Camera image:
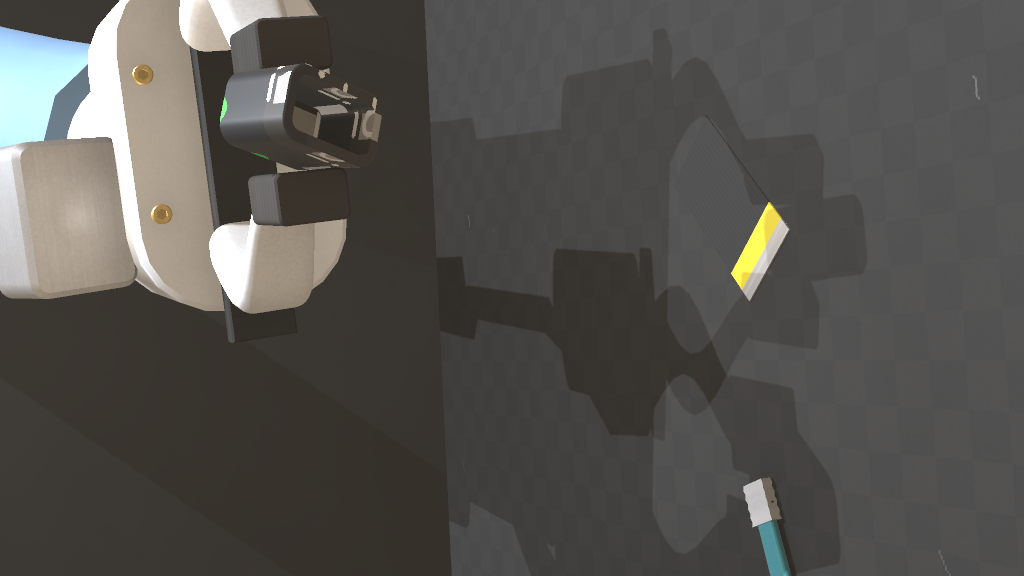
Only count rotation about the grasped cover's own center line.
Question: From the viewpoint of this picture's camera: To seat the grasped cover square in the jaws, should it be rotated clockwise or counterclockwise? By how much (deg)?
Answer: Counterclockwise, 21 degrees
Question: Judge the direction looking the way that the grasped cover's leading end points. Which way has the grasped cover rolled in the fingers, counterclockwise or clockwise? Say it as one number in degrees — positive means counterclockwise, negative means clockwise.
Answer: 21
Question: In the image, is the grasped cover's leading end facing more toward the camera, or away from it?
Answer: Toward
